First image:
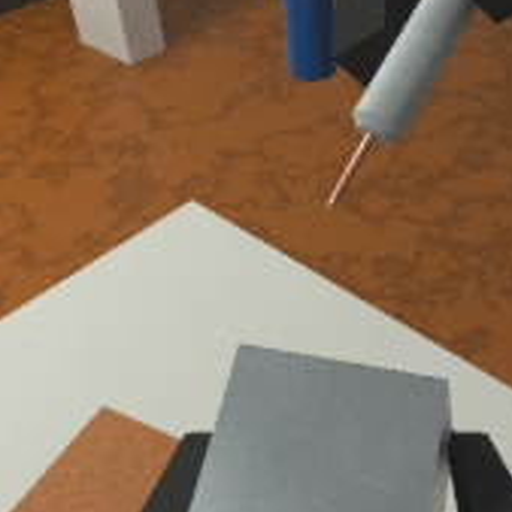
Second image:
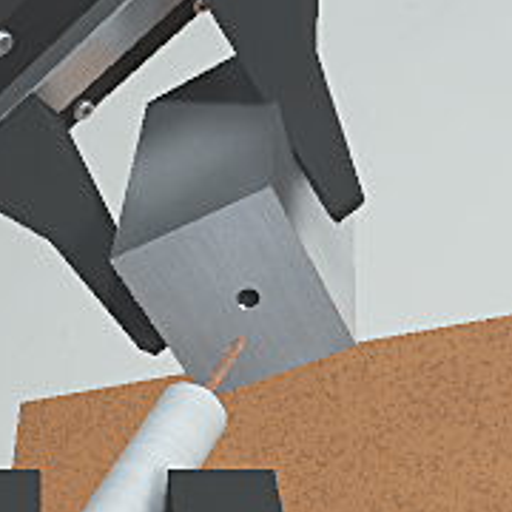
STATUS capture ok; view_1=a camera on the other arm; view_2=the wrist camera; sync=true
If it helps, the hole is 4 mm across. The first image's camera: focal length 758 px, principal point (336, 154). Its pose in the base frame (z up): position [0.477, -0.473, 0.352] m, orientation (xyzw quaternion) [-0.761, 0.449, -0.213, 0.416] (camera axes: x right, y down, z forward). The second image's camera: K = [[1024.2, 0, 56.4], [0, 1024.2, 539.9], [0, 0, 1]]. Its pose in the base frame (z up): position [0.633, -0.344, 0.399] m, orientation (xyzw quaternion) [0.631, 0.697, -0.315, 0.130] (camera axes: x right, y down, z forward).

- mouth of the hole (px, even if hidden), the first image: (340, 394)
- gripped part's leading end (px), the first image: (327, 210)
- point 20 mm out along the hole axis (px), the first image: (363, 284)
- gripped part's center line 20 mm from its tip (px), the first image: (381, 118)
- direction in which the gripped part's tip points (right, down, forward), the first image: [-0.49, 0.82, -0.31]
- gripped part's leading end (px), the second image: (244, 334)
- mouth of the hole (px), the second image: (248, 298)
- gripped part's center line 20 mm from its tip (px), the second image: (188, 418)
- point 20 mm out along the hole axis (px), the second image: (242, 370)
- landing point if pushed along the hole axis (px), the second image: (253, 233)
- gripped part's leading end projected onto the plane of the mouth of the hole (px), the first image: (288, 364)

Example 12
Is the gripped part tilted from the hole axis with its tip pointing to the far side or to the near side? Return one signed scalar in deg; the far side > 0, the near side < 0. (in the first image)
+12

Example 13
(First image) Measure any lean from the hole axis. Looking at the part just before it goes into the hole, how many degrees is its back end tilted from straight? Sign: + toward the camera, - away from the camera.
+12°

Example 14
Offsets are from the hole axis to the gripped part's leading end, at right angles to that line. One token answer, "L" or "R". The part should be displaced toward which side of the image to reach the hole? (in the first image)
R

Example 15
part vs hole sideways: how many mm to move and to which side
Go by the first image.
9.2 mm, right

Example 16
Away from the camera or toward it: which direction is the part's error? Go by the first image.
Toward the camera.

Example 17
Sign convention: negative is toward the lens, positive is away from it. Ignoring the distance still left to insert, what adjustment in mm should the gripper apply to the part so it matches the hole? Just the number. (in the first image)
10.0

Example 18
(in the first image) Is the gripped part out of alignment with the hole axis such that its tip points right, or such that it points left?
left

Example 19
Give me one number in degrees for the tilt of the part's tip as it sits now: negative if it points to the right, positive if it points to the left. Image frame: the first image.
+16°
